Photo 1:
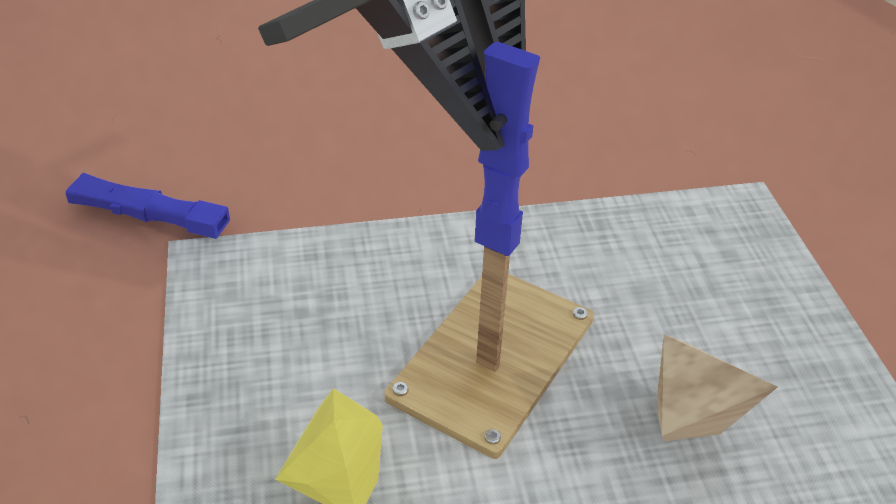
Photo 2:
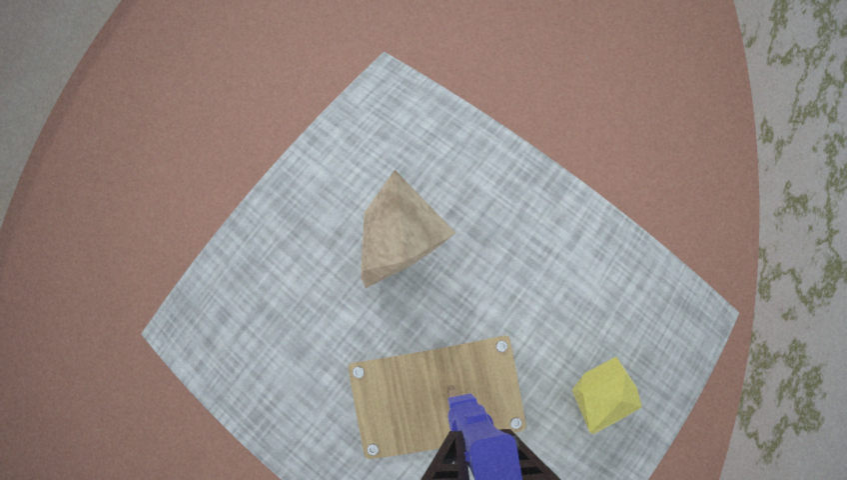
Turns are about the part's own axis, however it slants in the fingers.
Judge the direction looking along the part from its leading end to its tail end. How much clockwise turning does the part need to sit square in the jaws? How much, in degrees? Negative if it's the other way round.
-10

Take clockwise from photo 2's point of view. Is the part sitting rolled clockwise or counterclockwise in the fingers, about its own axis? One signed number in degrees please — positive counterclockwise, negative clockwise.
+10
